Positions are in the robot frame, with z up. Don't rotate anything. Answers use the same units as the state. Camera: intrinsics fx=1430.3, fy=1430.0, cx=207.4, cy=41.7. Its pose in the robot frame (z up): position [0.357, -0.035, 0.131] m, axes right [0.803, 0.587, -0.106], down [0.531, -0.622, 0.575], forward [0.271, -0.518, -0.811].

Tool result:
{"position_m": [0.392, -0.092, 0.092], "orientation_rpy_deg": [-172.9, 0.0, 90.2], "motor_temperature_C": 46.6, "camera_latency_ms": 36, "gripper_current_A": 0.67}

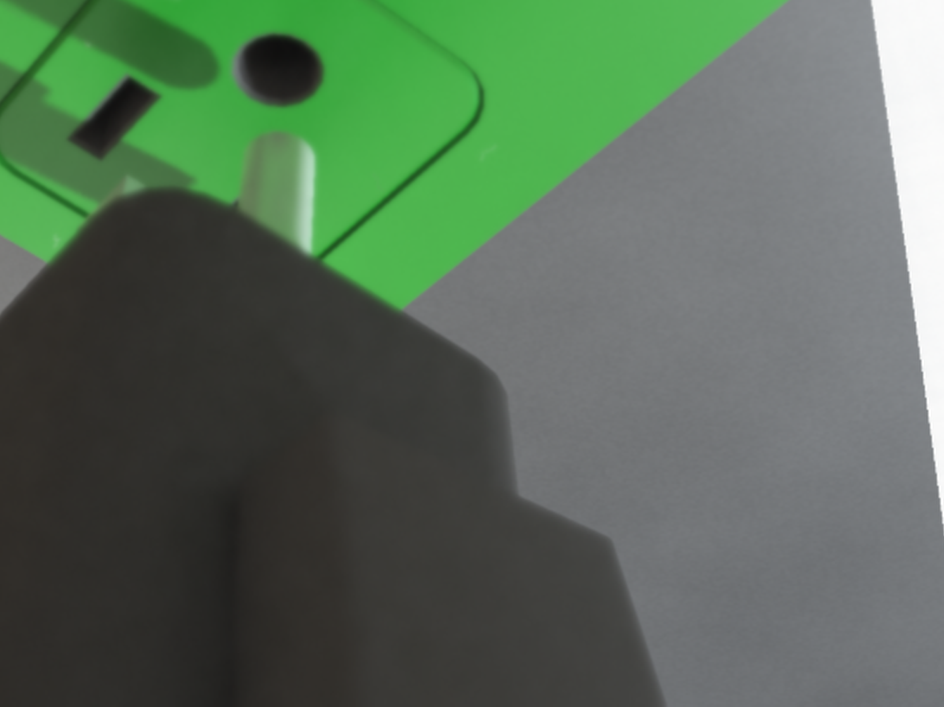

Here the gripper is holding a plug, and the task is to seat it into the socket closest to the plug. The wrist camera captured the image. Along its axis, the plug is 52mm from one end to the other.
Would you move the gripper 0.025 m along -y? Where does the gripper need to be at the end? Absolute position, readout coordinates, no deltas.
[0.392, -0.117, 0.092]

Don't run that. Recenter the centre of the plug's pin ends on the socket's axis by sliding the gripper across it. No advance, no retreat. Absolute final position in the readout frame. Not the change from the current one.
[0.389, -0.089, 0.092]
